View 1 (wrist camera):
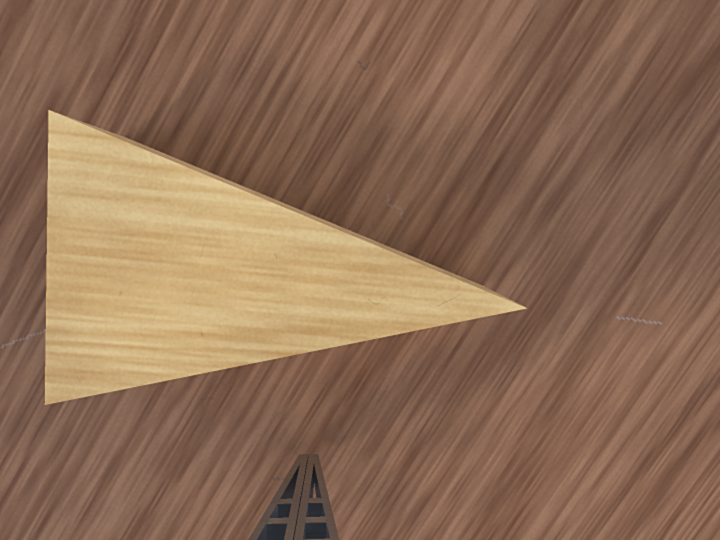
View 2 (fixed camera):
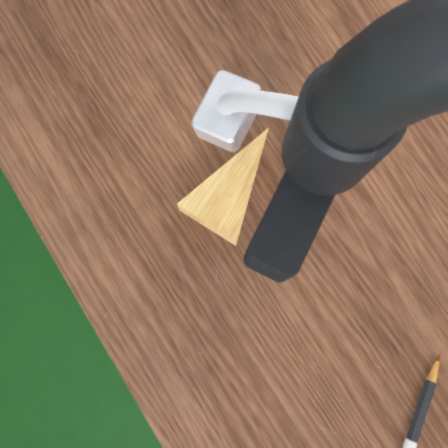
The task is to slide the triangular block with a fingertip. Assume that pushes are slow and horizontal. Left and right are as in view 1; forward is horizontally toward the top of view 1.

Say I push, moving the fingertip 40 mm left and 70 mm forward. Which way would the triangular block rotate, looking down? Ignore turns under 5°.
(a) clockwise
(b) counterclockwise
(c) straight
a

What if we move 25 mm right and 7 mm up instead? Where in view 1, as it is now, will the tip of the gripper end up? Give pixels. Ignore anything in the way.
(397, 473)
